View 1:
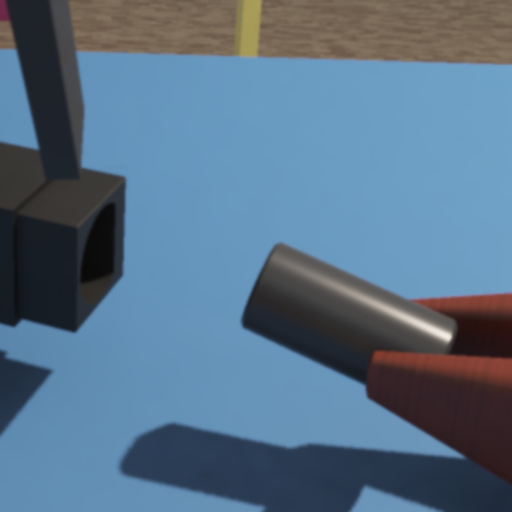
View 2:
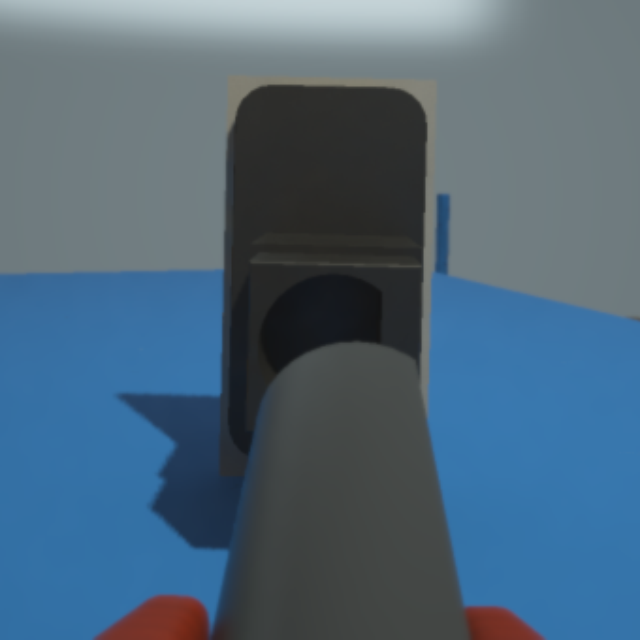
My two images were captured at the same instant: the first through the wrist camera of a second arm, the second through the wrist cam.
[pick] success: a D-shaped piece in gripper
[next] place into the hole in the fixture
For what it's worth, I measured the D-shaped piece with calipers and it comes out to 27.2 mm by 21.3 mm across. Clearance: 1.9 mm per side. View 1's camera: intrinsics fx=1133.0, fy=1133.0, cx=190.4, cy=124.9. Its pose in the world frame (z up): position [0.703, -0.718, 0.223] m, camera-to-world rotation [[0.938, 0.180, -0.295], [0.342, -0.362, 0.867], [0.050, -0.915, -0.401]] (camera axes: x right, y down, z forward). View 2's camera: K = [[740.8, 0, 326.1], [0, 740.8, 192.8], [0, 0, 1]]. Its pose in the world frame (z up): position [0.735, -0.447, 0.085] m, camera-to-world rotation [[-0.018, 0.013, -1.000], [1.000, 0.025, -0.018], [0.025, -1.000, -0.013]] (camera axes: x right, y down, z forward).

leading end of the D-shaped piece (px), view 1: (258, 283)
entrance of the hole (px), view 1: (102, 253)
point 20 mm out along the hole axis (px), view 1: (164, 267)
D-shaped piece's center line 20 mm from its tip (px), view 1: (322, 312)
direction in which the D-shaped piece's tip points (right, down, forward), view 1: [-0.90, -0.39, 0.19]
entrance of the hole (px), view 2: (333, 349)
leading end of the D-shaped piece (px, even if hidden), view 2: (354, 427)
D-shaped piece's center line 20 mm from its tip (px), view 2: (357, 526)
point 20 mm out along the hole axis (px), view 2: (332, 375)
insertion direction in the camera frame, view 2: [0.02, -0.01, 1.00]
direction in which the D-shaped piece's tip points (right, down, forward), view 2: [0.02, -0.25, 0.97]
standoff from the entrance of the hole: 47.9 mm
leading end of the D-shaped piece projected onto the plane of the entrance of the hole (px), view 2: (350, 350)
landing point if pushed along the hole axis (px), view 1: (106, 248)
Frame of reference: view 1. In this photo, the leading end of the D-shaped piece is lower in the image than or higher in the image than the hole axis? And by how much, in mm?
1.8 mm higher
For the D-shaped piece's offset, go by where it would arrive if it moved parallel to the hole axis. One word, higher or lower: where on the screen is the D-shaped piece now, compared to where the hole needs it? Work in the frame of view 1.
higher
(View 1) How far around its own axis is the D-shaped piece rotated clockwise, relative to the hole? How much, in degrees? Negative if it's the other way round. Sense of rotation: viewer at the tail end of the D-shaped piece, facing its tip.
0
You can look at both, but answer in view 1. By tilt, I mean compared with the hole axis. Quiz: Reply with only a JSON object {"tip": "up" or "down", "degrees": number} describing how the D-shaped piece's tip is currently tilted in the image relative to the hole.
{"tip": "up", "degrees": 12}
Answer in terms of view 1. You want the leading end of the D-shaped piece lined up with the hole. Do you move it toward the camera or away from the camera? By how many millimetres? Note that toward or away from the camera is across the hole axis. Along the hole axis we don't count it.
2.9 mm toward
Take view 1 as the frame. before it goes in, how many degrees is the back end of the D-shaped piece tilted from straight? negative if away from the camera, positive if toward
-7°
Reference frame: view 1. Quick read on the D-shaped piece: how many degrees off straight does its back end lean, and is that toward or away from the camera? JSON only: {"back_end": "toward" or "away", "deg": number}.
{"back_end": "away", "deg": 7}
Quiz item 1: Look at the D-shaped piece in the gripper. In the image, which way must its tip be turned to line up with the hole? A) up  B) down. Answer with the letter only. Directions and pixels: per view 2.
B
